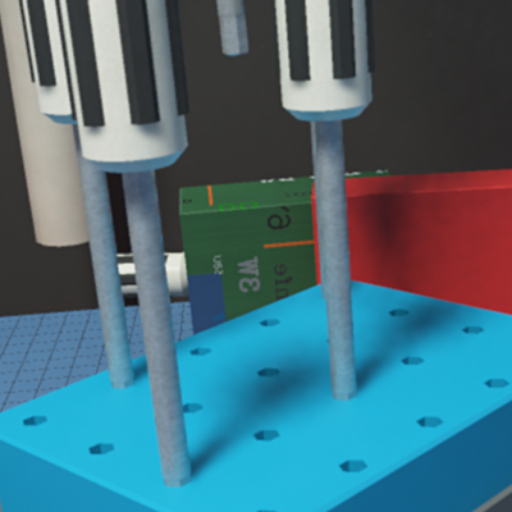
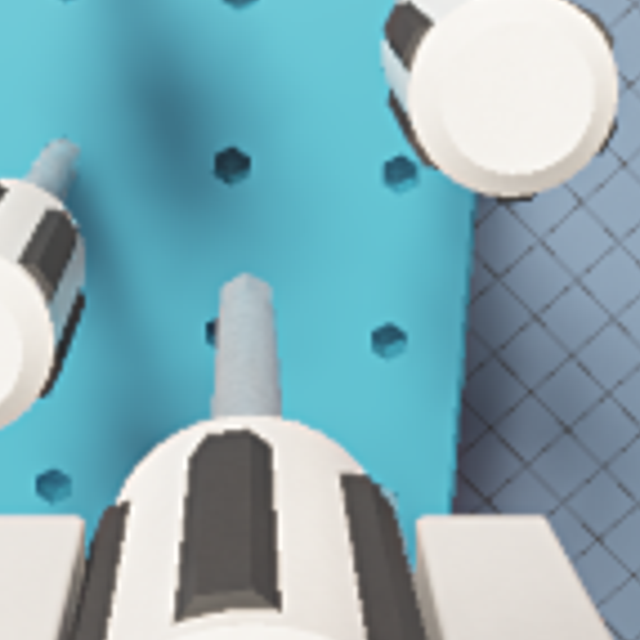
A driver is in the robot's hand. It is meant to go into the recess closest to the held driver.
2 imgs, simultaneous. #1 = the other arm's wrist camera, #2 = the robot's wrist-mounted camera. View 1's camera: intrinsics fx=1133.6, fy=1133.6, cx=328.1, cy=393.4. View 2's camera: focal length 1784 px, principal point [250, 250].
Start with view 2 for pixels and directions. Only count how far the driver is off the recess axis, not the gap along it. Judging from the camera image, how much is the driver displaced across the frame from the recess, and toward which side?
2.6 mm toward the right
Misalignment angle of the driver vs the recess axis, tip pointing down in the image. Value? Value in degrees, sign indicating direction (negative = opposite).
1
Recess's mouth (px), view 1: [268, 372]
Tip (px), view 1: [236, 54]
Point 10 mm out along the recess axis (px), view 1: [265, 340]
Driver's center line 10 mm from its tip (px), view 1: [231, 13]
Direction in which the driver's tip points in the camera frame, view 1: [0.08, 0.91, 0.41]
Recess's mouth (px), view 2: [231, 166]
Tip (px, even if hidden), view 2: [246, 298]
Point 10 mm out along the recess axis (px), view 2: [231, 176]
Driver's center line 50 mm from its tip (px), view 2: [247, 414]
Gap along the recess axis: 88.8 mm
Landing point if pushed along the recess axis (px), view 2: [247, 171]
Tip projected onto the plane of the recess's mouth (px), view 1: [264, 369]
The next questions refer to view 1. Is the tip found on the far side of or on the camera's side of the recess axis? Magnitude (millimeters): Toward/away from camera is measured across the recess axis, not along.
Far side, 2.5 mm
